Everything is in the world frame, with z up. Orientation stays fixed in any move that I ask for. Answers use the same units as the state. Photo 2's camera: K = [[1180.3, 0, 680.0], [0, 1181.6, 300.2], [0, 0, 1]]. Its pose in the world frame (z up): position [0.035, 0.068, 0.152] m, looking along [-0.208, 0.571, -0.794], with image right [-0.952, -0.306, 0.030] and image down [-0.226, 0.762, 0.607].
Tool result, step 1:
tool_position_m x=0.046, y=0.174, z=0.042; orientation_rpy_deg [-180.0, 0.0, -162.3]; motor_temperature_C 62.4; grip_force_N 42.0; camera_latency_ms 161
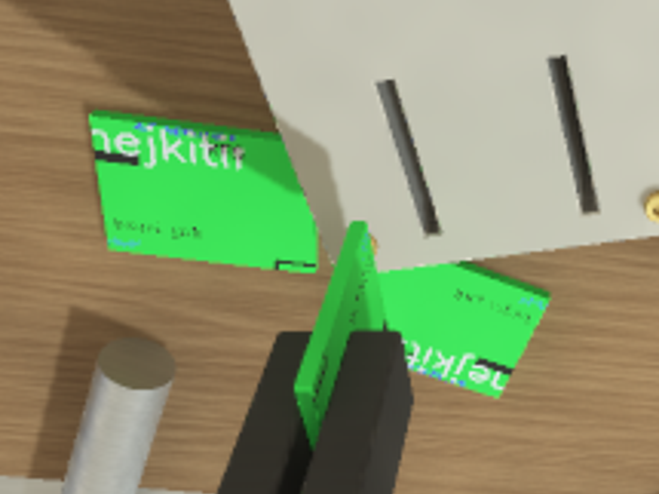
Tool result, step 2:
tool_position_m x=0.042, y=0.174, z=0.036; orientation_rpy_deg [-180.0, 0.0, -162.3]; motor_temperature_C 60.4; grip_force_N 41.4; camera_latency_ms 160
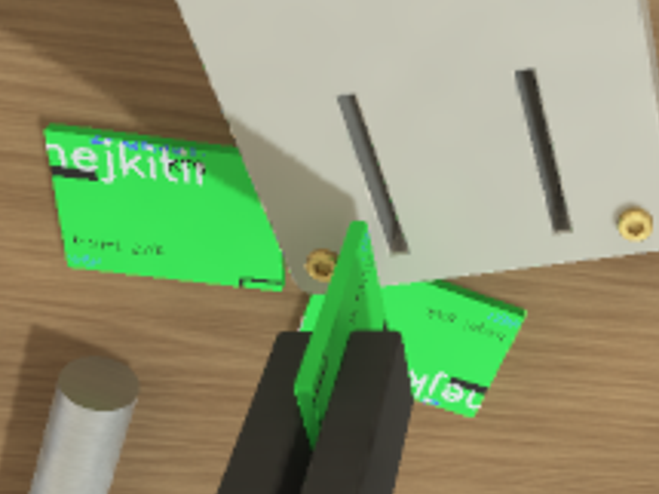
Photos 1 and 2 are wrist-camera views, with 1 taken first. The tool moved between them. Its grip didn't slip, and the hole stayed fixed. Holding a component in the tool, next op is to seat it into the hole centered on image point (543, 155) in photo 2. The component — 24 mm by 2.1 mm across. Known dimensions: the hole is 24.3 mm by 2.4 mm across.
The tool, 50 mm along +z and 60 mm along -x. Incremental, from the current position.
x=-0.060, y=0.000, z=0.050
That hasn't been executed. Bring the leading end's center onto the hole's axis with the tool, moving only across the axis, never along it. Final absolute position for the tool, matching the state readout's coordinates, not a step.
x=0.024, y=0.148, z=0.036
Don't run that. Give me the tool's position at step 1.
x=0.046, y=0.174, z=0.042
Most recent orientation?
[-180.0, 0.0, -162.3]
